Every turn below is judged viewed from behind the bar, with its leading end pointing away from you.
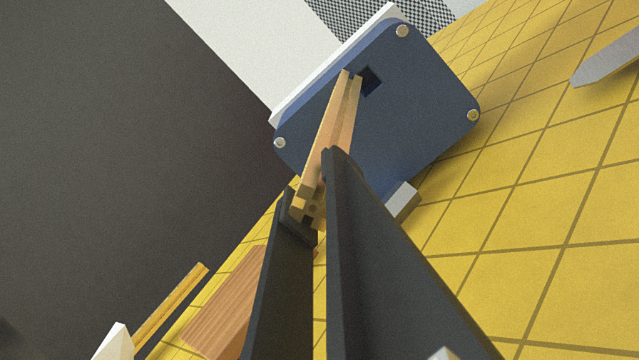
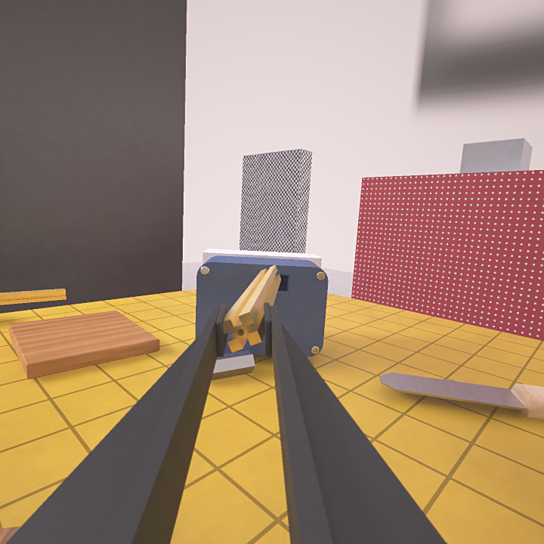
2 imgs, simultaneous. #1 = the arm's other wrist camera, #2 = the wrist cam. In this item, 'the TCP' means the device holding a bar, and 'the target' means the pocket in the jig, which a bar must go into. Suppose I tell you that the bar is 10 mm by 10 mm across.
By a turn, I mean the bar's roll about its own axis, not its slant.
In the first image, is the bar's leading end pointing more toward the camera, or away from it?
away
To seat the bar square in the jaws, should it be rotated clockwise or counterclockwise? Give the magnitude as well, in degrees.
clockwise, 21°
